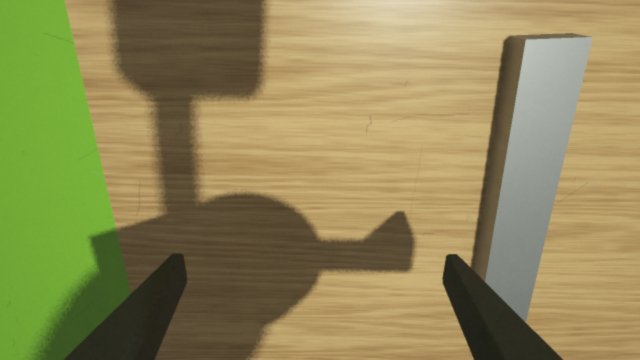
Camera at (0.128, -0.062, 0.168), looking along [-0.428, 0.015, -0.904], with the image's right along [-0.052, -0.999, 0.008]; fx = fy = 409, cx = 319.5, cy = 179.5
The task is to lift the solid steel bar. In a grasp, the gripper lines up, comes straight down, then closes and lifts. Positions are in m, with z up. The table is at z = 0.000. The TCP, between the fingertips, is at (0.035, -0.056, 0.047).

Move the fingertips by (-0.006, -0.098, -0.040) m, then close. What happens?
It's held firmly, and lifts cleanly.

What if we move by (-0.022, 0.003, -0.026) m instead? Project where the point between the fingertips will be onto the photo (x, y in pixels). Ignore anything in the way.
(311, 270)

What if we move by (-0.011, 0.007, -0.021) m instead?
(299, 257)
